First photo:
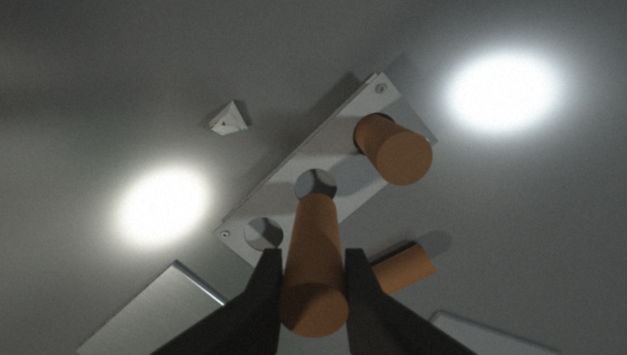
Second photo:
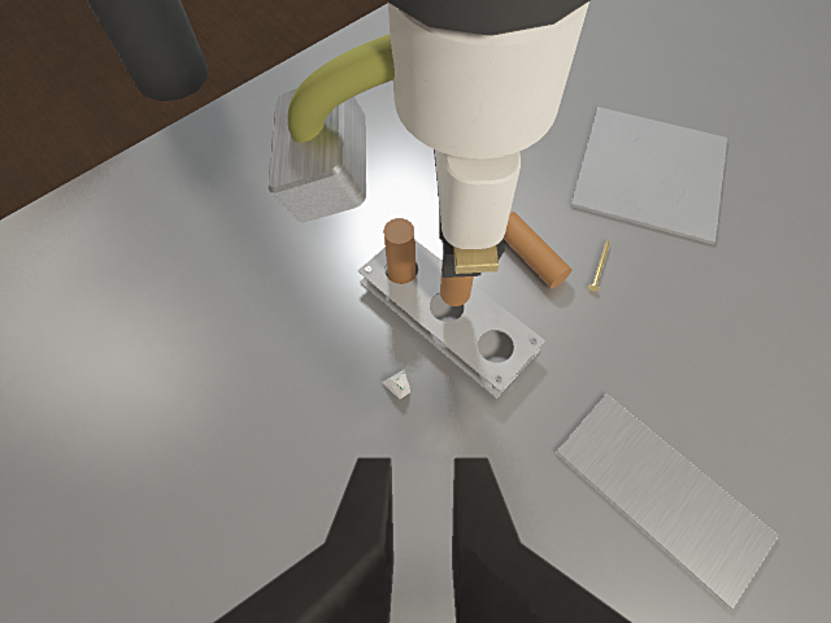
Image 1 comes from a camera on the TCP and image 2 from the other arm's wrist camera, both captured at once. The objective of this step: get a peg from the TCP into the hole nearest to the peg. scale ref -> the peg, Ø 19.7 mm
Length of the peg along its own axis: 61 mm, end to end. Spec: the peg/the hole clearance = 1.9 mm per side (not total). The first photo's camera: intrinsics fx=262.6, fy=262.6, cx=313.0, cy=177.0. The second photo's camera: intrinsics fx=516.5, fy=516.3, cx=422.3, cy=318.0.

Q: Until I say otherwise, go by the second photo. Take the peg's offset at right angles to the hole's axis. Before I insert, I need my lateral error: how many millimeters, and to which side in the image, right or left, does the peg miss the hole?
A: 4.4 mm, right

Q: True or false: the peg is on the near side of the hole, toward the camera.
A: False
